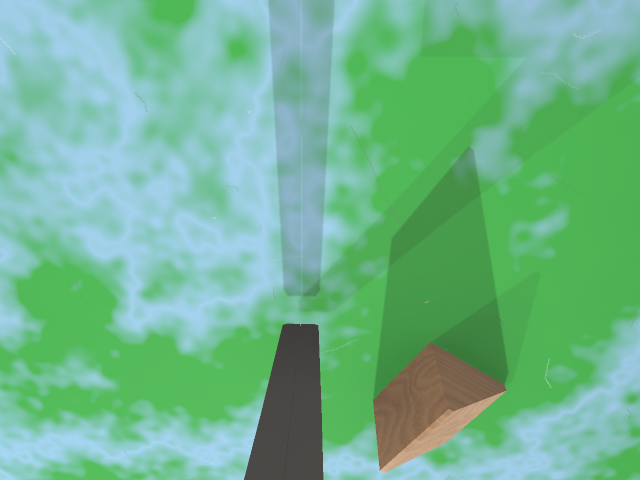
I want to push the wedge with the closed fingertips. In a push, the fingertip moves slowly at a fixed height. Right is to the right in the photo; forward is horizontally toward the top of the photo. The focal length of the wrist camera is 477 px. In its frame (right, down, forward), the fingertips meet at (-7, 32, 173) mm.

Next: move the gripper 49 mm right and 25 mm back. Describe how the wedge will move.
It slides, and turns clockwise by about 30° (seen from above).

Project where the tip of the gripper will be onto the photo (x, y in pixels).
(430, 381)

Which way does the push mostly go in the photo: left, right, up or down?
right

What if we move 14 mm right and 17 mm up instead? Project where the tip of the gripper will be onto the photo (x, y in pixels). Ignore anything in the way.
(339, 360)

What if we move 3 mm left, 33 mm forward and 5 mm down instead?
(290, 240)

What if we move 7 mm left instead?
(283, 326)
